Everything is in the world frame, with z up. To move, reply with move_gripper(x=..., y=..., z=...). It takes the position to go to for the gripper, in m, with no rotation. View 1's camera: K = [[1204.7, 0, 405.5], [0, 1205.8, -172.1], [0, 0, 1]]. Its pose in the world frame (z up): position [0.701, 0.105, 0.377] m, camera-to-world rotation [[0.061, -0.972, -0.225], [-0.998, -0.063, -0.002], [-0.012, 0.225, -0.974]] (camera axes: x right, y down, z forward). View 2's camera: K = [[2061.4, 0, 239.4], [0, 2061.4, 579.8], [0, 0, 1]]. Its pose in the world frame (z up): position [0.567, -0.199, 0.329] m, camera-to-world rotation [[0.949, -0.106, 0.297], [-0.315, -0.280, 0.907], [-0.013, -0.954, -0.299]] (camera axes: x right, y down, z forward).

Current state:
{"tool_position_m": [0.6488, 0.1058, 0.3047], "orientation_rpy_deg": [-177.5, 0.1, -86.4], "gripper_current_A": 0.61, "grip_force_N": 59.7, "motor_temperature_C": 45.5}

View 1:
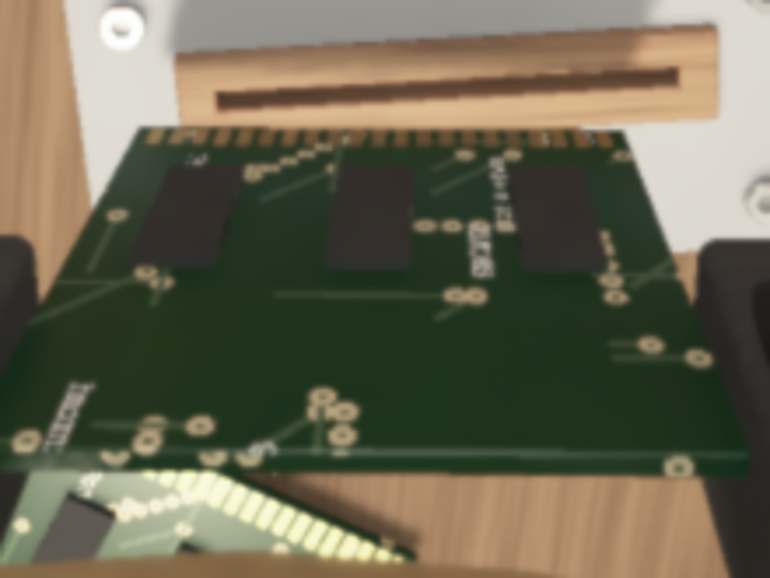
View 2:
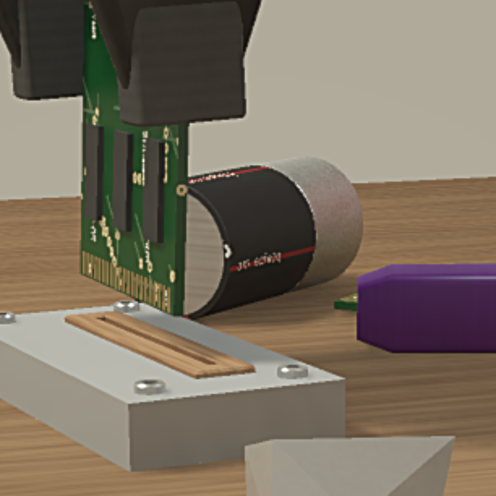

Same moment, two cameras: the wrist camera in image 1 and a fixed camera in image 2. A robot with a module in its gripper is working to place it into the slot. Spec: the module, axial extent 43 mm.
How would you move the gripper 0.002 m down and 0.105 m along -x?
move_gripper(x=0.5438, y=0.1058, z=0.3027)

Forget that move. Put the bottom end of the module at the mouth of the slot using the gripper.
move_gripper(x=0.6509, y=0.0998, z=0.2988)
